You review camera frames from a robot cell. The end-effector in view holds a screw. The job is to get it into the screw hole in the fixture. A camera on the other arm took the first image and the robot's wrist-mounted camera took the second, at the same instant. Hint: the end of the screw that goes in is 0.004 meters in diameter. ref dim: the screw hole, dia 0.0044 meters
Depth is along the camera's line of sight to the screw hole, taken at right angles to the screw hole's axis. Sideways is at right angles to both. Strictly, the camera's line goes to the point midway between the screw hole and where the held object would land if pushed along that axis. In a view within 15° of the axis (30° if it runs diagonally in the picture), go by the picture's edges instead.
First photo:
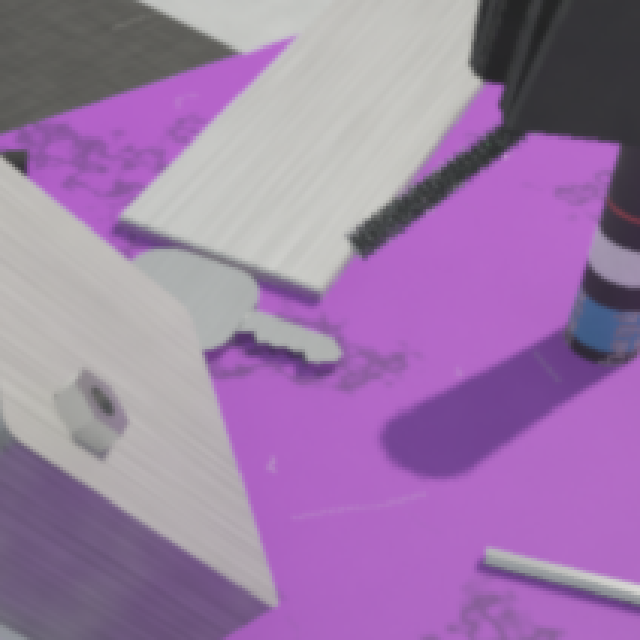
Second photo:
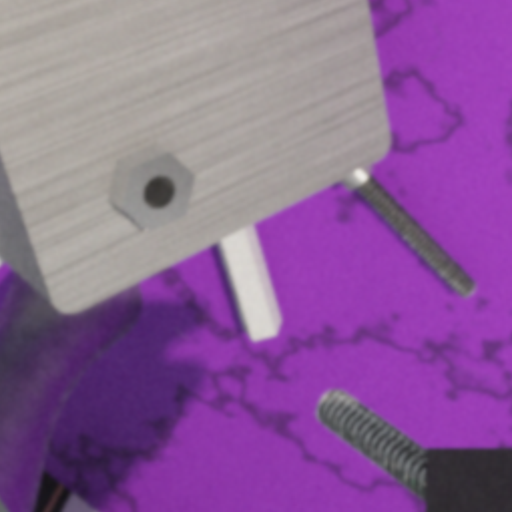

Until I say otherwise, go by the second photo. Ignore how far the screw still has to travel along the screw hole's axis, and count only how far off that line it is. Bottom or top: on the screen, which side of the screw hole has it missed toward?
bottom
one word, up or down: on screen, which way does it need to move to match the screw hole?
up
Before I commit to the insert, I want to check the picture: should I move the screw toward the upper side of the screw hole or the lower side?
Move it toward the upper side in the picture.
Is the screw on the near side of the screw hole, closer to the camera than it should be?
No
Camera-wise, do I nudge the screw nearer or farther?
nearer
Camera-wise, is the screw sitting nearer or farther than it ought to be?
farther
